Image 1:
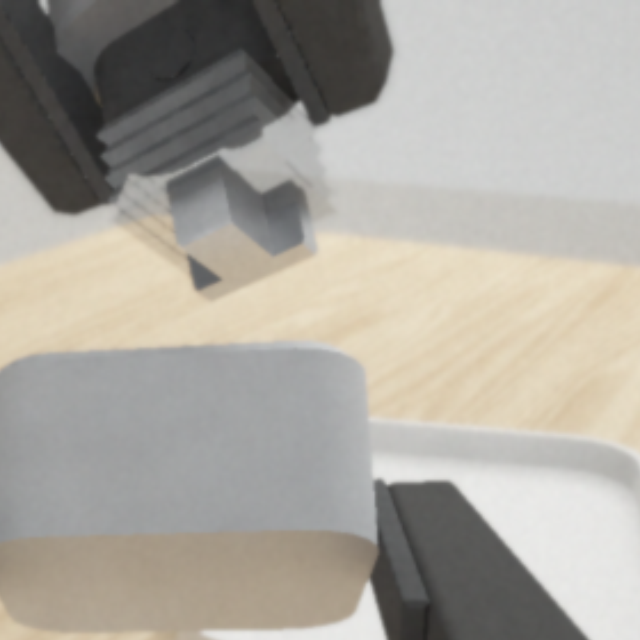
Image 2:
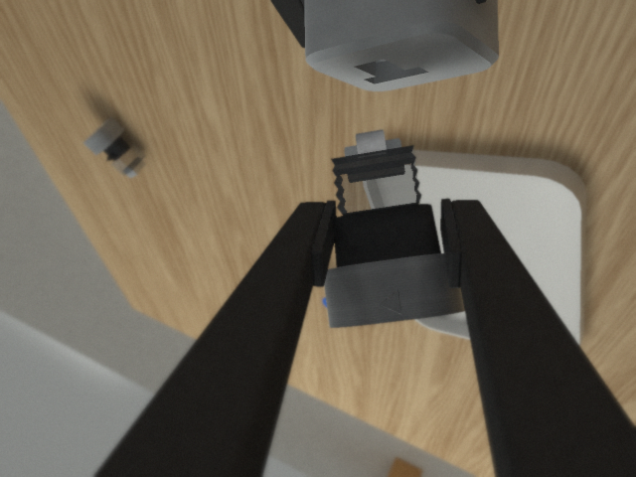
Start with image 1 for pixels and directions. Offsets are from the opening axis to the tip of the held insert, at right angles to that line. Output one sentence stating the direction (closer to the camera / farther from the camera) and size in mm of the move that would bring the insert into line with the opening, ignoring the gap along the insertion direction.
Move it 3.5 mm farther from the camera.
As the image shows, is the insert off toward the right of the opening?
Yes
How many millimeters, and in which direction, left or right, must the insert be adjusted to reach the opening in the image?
2.5 mm, left
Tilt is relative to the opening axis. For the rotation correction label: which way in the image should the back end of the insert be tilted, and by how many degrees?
Right, 8°
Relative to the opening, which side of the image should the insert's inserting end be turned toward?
Left
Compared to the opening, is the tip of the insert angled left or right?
Right.
